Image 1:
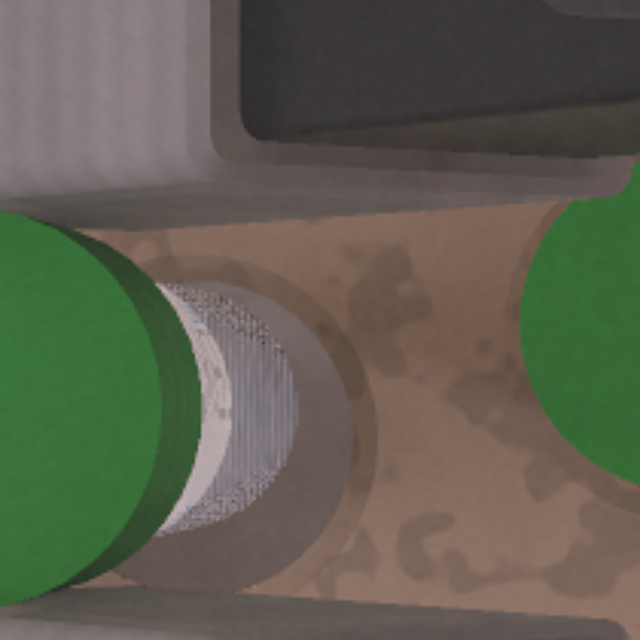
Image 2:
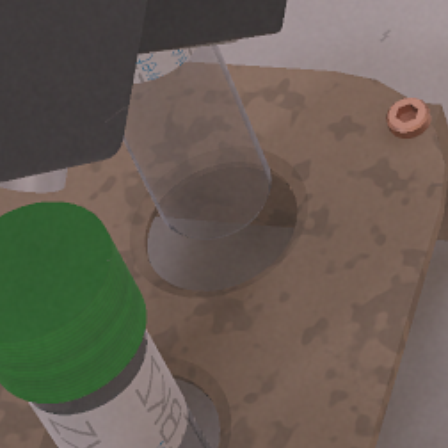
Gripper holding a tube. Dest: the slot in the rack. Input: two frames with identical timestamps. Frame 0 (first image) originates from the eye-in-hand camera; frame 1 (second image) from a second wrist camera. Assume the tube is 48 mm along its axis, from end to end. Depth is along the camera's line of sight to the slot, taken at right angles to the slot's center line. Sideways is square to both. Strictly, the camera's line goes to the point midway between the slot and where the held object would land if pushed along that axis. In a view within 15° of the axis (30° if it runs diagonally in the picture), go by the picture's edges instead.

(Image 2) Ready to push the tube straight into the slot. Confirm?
Yes. It's lined up and straight, so push it straight in.

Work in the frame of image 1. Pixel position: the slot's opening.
(193, 439)

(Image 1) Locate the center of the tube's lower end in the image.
(182, 408)

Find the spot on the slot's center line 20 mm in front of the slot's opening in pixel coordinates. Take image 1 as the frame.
(122, 446)

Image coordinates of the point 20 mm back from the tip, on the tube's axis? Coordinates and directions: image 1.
(108, 408)

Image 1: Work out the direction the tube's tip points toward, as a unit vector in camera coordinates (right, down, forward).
[0.18, 0.00, 0.98]

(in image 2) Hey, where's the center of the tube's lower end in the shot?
(217, 196)

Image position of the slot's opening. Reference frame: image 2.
(218, 220)

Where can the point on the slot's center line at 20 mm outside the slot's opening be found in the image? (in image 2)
(156, 88)

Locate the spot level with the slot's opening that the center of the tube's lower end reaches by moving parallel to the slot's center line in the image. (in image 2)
(231, 225)

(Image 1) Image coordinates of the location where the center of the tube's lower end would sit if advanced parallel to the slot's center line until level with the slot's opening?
(196, 407)

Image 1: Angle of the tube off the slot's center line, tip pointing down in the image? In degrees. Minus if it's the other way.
0
